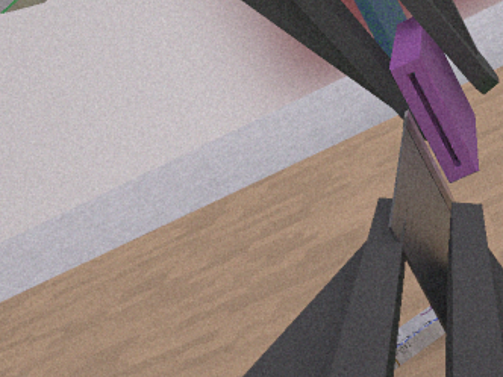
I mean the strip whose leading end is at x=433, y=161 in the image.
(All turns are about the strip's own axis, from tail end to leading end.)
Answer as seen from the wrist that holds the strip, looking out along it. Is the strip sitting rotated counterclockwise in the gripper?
yes
